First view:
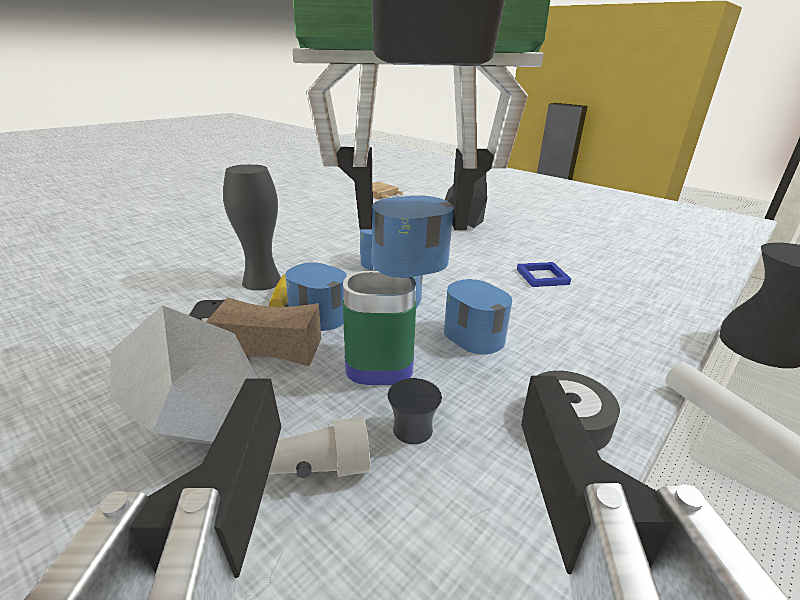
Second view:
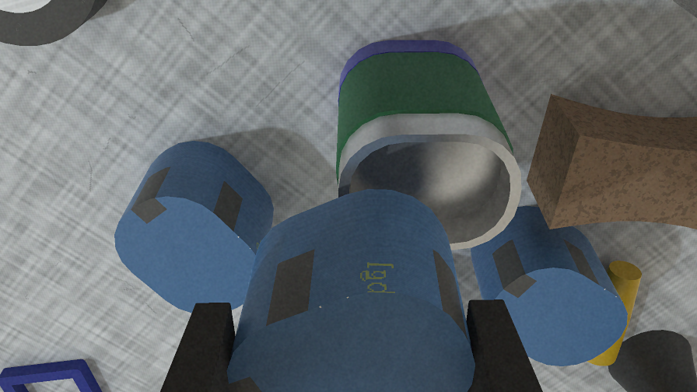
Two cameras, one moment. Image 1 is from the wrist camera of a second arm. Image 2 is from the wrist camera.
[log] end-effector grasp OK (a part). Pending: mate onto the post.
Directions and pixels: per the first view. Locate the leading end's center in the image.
(410, 262)
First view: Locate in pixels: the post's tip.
(379, 282)
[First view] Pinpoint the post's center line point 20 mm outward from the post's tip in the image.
(379, 250)
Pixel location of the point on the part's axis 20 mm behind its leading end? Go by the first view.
(411, 230)
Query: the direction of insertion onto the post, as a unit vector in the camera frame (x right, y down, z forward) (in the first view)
[-0.02, 0.87, 0.49]
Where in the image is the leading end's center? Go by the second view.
(352, 263)
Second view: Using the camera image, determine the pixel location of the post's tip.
(429, 195)
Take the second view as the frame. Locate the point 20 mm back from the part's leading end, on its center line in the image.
(350, 323)
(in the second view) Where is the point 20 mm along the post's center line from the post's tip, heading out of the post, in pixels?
(440, 248)
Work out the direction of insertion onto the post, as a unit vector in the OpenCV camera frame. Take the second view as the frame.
[0.00, -0.53, 0.85]
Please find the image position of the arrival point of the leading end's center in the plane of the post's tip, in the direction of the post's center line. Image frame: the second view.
(352, 247)
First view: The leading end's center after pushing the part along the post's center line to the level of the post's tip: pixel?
(409, 272)
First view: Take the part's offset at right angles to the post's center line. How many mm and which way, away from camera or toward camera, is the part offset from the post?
14.5 mm away from the camera.
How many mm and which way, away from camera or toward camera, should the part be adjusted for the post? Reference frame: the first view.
14.5 mm toward the camera.
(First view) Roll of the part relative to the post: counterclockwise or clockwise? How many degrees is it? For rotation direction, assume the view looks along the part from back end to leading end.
25° counterclockwise
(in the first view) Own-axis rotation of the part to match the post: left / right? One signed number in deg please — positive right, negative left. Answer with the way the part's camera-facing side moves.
-25
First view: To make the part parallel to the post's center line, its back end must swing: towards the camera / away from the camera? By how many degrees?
1° away
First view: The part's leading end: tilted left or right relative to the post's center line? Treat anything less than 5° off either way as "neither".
neither
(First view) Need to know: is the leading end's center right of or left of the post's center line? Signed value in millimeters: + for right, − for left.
17.3
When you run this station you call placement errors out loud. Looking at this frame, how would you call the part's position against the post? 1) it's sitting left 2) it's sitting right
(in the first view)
2
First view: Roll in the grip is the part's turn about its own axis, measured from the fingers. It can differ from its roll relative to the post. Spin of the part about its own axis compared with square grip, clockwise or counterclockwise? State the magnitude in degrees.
25° counterclockwise
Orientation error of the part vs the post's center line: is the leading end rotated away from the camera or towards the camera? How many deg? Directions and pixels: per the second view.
1° away
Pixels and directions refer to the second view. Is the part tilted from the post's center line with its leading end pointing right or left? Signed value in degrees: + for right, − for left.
1
